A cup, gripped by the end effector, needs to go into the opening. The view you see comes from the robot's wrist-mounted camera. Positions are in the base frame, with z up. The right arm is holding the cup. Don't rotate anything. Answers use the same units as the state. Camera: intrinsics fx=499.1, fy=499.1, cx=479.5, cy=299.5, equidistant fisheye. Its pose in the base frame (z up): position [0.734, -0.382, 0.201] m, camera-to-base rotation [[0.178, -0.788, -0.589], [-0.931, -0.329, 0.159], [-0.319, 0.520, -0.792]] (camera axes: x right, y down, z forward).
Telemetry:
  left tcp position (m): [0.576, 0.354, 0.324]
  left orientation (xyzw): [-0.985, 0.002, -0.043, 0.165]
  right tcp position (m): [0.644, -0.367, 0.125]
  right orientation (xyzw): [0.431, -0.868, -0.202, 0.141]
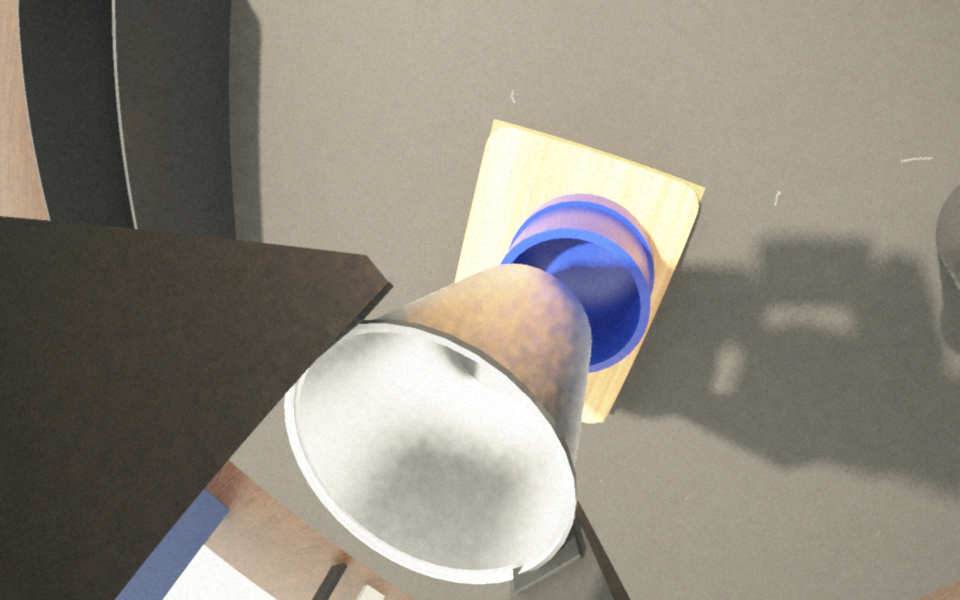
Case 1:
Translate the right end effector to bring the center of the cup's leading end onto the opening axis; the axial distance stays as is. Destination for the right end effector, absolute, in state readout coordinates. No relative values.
[0.648, -0.380, 0.124]
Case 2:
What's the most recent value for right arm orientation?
[0.431, -0.868, -0.202, 0.141]
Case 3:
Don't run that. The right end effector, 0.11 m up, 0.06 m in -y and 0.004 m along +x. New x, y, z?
[0.648, -0.427, 0.235]
